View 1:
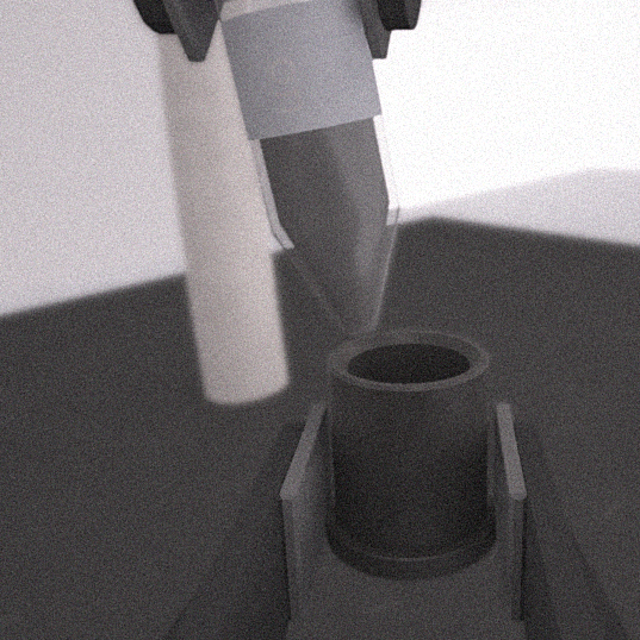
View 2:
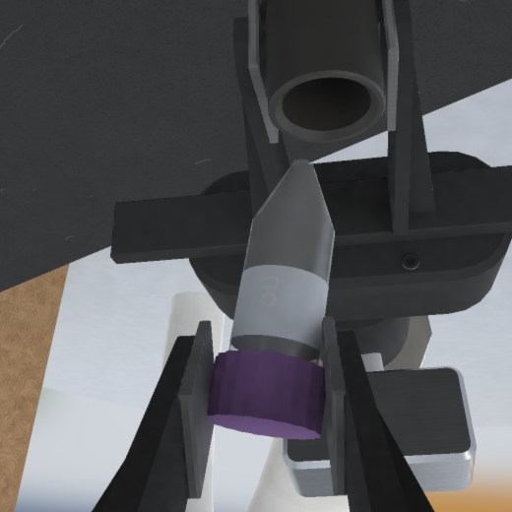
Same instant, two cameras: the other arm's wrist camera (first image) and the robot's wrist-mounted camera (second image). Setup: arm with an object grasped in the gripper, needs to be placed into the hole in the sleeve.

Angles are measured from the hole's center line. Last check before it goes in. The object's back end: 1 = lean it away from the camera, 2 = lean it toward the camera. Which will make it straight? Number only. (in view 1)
2
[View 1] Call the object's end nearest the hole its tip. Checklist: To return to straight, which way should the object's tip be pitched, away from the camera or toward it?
The tip should be pitched 2° away from the camera.
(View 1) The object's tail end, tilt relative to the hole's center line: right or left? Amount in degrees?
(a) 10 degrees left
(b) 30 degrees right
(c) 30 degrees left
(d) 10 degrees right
a
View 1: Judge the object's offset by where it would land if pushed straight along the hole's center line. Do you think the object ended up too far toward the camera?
Yes
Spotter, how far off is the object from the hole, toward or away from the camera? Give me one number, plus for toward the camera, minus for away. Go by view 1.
+7 mm
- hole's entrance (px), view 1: [408, 355]
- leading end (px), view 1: [360, 329]
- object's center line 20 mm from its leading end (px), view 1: [322, 154]
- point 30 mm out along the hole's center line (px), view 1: [403, 107]
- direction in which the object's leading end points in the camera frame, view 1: [0.18, 0.94, 0.29]
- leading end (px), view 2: [303, 164]
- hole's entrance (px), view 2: [326, 111]
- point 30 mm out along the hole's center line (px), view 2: [336, 272]
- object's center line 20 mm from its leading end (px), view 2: [287, 266]
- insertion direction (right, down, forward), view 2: [-0.02, -0.92, 0.38]
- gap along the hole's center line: 6 mm
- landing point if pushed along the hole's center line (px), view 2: [301, 136]
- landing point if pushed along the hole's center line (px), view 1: [362, 377]
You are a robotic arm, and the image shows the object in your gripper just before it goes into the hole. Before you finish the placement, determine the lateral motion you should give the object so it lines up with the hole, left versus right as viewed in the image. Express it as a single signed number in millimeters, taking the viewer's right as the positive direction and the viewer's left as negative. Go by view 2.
+5 mm
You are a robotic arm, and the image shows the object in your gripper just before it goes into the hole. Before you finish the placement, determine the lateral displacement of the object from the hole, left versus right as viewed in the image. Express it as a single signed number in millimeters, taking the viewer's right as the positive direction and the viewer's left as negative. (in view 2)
-5 mm
